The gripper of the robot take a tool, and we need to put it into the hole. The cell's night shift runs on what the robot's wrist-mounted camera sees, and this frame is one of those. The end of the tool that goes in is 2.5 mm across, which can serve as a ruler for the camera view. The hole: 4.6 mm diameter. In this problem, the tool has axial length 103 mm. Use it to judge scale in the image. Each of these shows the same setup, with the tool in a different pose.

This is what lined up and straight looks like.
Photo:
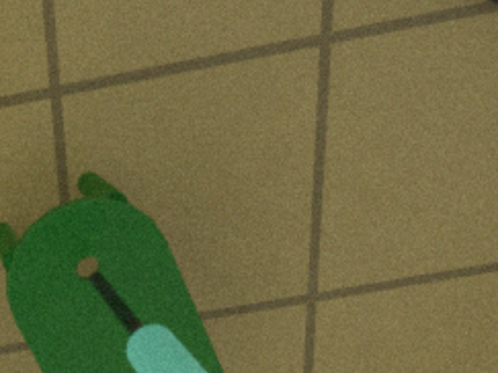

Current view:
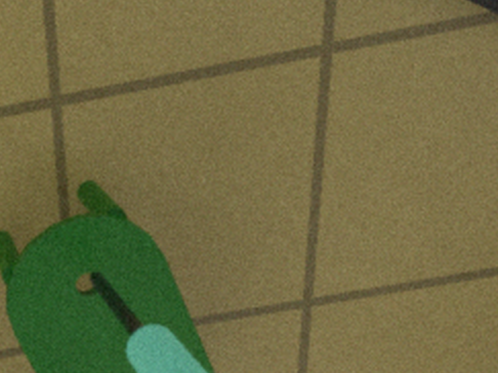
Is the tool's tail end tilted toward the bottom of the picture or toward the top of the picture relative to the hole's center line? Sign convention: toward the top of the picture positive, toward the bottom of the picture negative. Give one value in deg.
3
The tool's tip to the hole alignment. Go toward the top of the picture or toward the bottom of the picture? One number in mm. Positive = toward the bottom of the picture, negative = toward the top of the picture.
3.4
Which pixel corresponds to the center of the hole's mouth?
(88, 284)
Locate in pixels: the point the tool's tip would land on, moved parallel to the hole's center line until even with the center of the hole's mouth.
(88, 268)

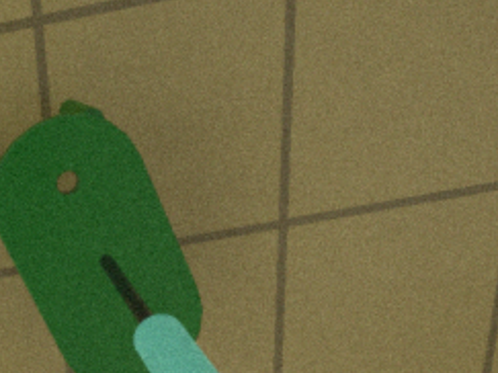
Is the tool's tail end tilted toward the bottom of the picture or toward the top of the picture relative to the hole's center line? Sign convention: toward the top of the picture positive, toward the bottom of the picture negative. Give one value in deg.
-2
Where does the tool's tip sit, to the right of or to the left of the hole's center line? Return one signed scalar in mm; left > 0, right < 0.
-3.6
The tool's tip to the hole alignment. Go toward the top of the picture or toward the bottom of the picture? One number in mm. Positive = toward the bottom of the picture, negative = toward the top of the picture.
-9.7
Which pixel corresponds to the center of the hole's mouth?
(68, 183)
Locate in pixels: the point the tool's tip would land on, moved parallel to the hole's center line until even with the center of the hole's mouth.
(80, 231)

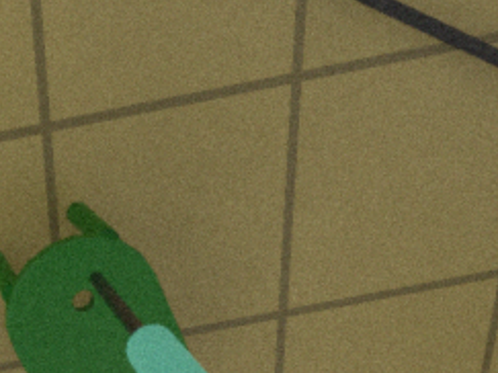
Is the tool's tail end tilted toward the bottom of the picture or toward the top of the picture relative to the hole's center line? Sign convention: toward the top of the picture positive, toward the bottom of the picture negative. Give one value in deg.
2
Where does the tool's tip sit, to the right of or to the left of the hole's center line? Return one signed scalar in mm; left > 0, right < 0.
1.8
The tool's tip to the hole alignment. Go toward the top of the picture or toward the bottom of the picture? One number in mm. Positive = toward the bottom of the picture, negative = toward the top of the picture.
8.8
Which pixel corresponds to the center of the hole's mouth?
(84, 301)
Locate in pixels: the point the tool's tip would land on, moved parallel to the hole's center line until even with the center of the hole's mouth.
(80, 259)

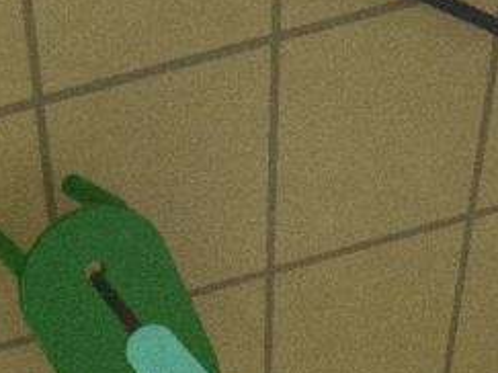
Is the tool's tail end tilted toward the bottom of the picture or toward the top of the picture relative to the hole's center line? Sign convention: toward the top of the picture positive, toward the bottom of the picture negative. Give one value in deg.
2
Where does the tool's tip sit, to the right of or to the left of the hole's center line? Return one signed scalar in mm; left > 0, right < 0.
6.0
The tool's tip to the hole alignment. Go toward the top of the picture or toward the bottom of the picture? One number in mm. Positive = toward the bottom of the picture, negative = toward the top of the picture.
3.7
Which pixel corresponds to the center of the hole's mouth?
(95, 271)
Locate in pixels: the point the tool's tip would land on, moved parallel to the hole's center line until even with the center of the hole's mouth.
(70, 255)

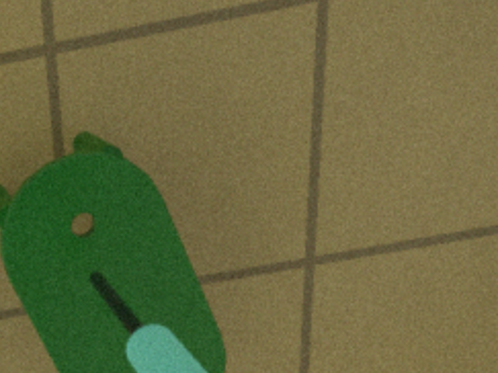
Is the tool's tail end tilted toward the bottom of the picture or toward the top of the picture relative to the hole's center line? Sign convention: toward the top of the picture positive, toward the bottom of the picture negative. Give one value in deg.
0
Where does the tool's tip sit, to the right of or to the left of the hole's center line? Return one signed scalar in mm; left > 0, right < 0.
-1.4
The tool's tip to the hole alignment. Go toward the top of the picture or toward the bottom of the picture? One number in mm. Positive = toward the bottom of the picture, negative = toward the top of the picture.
-7.8
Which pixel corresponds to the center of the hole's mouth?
(84, 225)
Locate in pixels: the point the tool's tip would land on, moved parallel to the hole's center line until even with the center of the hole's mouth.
(86, 266)

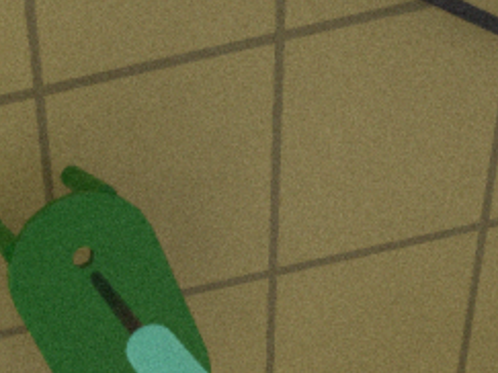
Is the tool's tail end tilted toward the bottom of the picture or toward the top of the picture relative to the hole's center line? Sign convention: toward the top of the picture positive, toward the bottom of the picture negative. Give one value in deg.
1
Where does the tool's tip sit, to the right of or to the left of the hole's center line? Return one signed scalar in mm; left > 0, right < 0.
3.6
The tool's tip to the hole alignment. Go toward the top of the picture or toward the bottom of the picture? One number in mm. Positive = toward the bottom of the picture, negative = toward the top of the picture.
1.5
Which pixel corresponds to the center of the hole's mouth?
(84, 257)
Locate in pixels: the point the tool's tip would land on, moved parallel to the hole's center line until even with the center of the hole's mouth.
(68, 251)

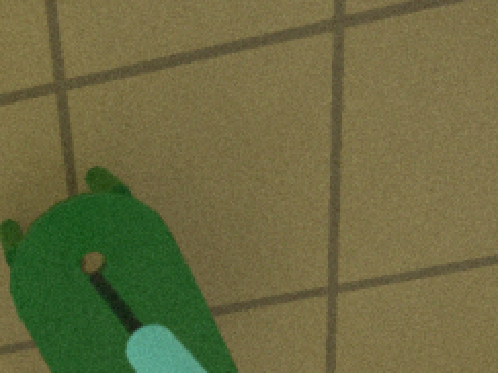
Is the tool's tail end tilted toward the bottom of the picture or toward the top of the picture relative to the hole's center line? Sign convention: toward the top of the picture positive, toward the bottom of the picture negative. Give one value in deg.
0
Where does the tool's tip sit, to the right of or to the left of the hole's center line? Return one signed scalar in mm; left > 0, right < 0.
0.4
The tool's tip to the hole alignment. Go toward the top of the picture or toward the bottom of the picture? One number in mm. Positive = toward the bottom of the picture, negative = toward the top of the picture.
-1.3
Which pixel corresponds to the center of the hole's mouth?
(93, 264)
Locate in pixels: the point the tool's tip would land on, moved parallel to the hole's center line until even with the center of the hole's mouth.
(90, 271)
